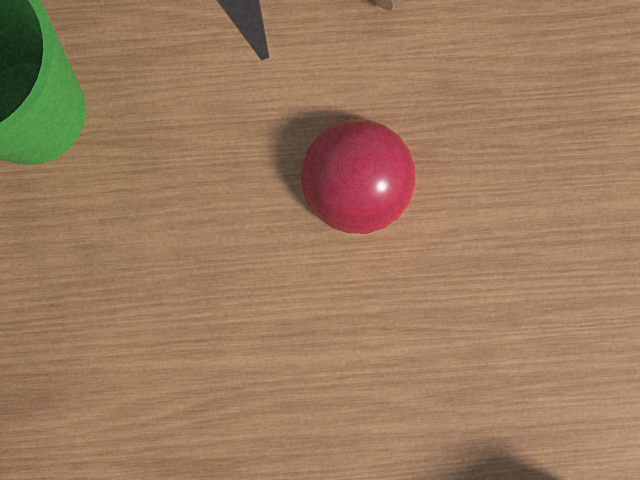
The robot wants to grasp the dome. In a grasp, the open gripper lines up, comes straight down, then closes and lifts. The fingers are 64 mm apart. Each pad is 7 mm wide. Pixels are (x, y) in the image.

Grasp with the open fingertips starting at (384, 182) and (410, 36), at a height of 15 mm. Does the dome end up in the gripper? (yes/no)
no
